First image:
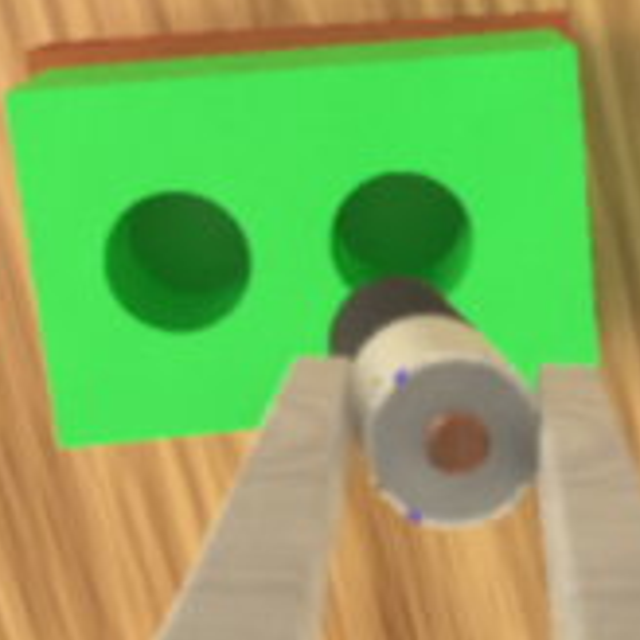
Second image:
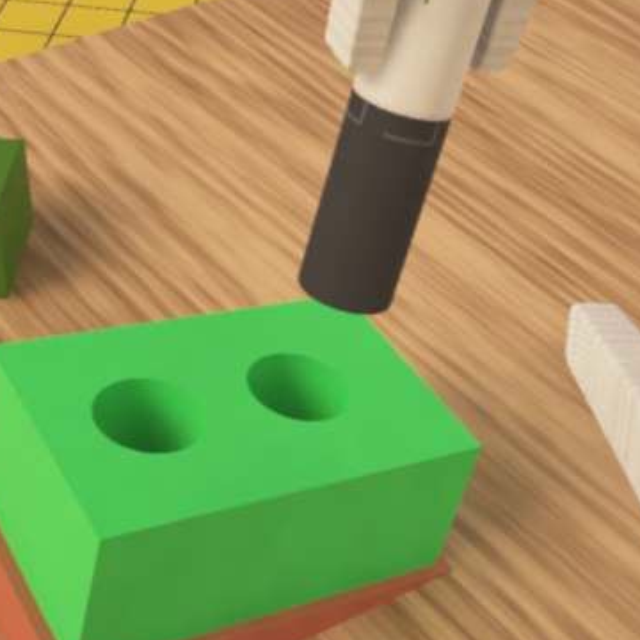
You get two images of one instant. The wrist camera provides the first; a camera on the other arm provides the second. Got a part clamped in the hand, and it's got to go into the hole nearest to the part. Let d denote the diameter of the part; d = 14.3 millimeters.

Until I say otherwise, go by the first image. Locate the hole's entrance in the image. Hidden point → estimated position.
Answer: [402, 242]
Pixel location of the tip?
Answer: [395, 342]
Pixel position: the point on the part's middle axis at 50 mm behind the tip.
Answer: [455, 441]
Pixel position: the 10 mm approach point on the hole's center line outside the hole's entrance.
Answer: [403, 260]
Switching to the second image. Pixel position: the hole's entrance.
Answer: [299, 386]
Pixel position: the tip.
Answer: [344, 292]
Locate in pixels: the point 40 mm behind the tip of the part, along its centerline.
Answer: [423, 32]
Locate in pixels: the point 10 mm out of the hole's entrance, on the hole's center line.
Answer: [313, 336]
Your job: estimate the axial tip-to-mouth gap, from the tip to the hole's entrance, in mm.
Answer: 23.0 mm
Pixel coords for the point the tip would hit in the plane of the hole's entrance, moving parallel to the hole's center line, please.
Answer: [308, 411]
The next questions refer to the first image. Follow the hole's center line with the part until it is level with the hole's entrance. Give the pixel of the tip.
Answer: [392, 293]
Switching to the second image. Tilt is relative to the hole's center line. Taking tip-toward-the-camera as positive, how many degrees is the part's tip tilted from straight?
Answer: 7.5 degrees
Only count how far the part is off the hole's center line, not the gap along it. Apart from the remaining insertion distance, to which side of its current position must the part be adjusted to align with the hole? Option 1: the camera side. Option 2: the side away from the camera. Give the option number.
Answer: 2
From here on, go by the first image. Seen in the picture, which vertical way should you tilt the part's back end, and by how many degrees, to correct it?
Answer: Down, 5.7°
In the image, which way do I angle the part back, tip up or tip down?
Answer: Tip up
